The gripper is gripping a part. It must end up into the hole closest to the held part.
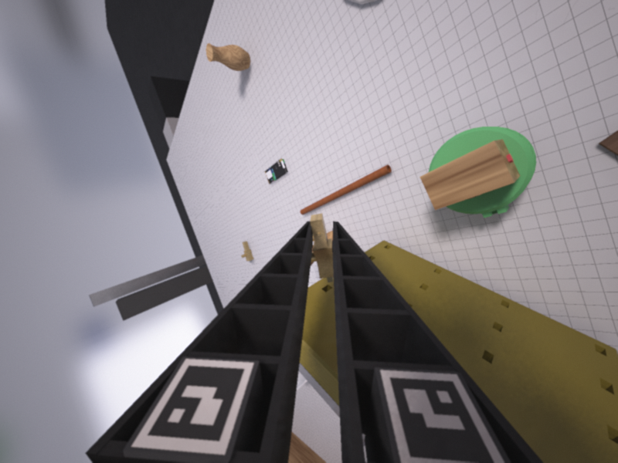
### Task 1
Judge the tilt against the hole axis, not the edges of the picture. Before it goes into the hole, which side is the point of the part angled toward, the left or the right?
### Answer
It's angled toward the right.

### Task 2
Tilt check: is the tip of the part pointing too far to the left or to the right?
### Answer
right

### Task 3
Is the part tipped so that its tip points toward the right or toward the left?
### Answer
Its tip points toward the right.

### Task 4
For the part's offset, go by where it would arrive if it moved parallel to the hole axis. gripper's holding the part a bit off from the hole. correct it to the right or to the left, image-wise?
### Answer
to the left

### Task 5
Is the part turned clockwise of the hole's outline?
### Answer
No.

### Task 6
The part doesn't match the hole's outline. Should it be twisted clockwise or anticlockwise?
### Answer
clockwise

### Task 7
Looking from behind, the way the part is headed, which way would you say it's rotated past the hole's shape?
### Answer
Counterclockwise.
